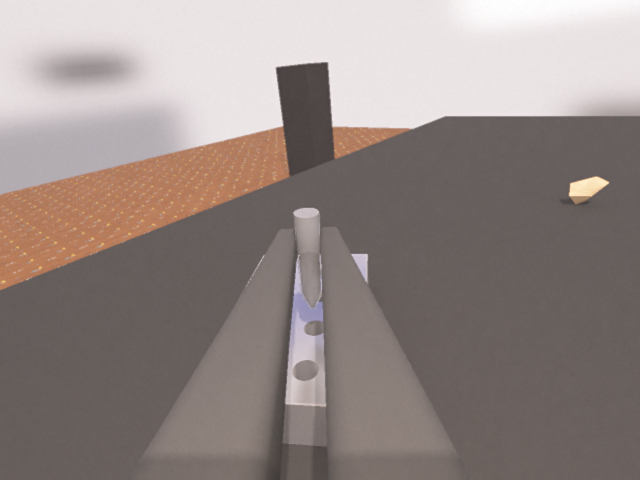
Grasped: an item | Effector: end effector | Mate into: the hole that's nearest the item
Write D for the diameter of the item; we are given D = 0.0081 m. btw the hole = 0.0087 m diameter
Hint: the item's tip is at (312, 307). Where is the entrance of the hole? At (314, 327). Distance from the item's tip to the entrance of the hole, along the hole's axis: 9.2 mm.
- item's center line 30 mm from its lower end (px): (307, 234)
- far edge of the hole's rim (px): (314, 320)
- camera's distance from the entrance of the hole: 13.4 cm
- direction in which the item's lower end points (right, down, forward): [0.04, 0.89, 0.46]
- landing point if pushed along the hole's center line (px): (315, 327)
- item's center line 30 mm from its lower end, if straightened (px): (303, 233)
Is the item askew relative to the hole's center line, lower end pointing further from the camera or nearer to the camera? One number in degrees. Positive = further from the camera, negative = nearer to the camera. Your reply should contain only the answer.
+2
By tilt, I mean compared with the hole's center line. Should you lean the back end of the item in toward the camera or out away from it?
away
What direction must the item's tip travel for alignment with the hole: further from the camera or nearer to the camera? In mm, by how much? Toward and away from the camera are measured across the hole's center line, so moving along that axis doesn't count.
nearer, 0.1 mm
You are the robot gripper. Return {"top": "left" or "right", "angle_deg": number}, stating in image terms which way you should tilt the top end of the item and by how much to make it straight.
{"top": "left", "angle_deg": 2}
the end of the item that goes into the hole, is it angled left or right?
left
